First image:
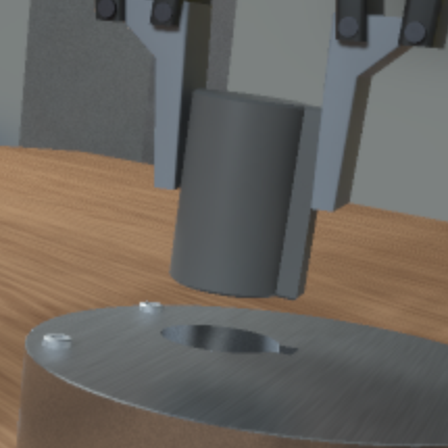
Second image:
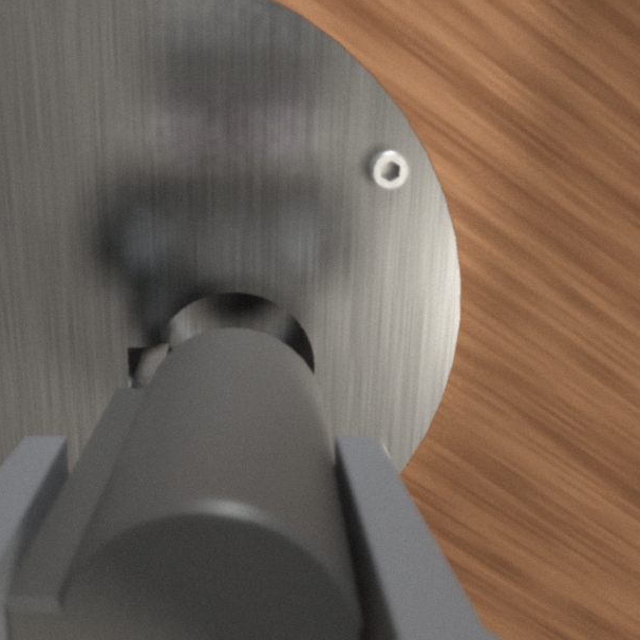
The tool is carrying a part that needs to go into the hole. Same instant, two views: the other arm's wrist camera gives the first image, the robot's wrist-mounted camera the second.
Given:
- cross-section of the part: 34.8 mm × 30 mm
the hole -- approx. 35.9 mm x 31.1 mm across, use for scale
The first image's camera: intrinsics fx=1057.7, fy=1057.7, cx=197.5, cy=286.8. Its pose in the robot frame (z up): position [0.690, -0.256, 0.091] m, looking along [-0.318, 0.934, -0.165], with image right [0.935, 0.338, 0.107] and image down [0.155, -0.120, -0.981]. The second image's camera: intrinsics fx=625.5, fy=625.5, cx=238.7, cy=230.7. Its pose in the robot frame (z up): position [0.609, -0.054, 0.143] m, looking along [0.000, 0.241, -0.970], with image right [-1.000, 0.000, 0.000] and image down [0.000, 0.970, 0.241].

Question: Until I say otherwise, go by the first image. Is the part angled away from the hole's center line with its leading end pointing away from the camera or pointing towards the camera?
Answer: away
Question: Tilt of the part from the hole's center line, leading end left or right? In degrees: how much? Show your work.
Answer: Leading end at (226, 283)
30 mm back along its center line: (243, 168)
If it were straight, that would be at (239, 167)
The difference has a component of 3.6 px right
At about 3.96 px/mm, that's 3.6 / 3.96 = 0.9 mm
Its back end leans asin(0.9 / 30) = 2° that way, so its leading end points left
=> left, 2°
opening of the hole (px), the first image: (220, 338)
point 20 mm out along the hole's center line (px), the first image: (228, 262)
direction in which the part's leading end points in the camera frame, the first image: [-0.13, 0.96, 0.23]
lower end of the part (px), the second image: (234, 409)
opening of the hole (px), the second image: (234, 368)
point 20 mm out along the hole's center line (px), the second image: (233, 425)
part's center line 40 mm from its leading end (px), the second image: (213, 584)
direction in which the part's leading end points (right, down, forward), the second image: [0.05, -0.19, 0.98]
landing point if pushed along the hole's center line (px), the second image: (234, 370)
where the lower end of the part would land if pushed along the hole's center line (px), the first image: (220, 337)
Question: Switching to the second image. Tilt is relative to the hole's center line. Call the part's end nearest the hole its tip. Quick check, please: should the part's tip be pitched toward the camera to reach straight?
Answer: Yes
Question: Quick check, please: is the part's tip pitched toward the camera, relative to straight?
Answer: No
